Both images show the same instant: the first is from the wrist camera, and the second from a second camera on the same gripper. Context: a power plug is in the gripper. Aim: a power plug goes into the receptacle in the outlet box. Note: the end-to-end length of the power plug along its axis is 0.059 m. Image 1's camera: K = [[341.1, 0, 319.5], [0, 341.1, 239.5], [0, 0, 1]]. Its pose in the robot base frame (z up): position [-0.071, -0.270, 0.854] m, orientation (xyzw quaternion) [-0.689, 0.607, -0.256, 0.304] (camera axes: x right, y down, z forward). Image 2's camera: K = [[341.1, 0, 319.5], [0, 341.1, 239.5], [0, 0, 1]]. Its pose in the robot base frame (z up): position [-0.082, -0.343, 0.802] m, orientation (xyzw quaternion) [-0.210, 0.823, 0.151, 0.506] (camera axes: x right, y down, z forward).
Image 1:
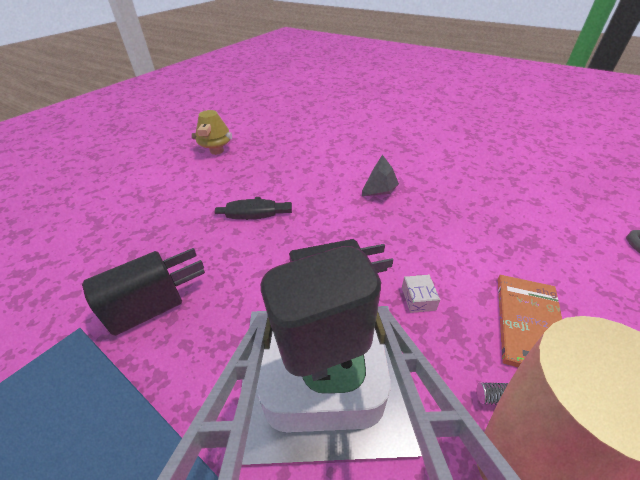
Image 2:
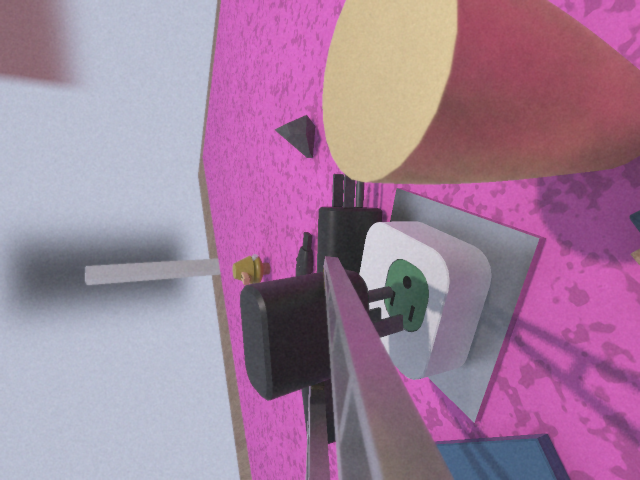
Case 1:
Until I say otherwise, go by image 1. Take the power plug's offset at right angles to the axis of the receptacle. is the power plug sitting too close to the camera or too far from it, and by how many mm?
too close to the camera, 1.9 mm

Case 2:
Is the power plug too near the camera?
Yes

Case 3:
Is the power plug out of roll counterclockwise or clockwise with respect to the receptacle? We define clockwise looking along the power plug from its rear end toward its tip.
counterclockwise

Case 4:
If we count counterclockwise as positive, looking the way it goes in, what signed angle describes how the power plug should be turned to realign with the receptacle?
-17.3°

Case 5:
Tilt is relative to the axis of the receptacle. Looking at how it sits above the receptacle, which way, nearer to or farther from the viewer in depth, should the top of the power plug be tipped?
Away from the viewer

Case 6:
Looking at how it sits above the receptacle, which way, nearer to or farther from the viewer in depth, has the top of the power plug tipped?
Toward the viewer

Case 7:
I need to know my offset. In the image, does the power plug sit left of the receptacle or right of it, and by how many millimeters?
Left of it, 3.1 mm

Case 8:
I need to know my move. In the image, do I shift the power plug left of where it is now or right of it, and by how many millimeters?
Right of it, 3.1 mm
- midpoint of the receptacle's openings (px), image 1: (333, 363)
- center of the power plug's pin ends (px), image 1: (326, 359)
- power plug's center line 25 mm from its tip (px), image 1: (324, 332)
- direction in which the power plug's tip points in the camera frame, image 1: [0.04, 0.66, 0.75]
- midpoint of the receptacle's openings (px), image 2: (404, 294)
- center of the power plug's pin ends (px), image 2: (390, 305)
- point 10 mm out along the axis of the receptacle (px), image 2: (384, 297)
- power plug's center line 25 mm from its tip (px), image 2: (340, 319)
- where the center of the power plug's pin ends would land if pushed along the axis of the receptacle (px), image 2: (405, 303)
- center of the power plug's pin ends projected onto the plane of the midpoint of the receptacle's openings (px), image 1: (326, 367)

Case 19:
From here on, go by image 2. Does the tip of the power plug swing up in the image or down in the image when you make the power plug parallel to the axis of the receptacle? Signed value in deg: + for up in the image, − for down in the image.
-4.5

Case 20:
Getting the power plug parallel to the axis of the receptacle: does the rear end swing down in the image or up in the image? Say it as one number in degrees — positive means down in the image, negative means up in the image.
-4.5
